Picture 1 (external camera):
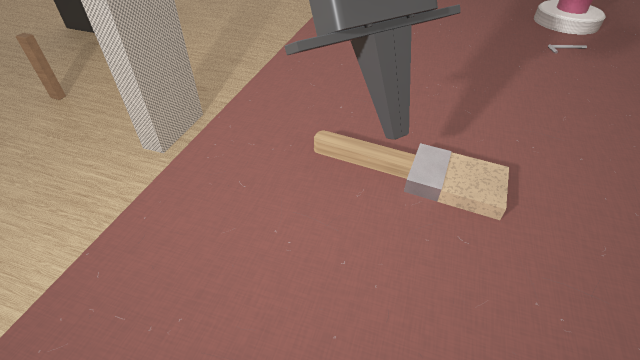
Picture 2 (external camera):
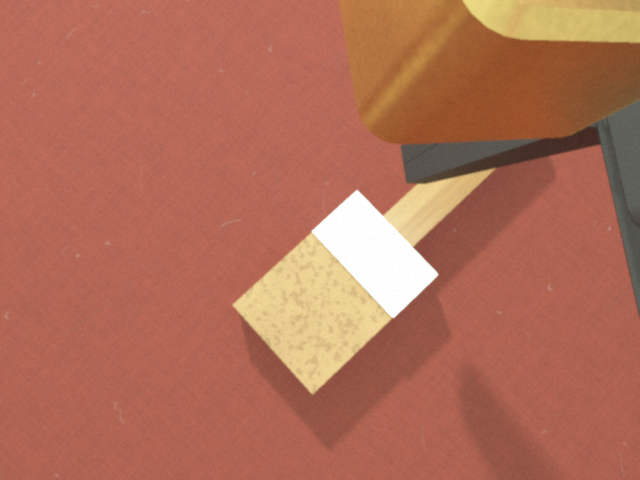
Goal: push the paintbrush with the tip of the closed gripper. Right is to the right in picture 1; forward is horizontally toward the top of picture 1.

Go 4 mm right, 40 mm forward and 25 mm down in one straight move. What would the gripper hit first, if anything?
Nothing
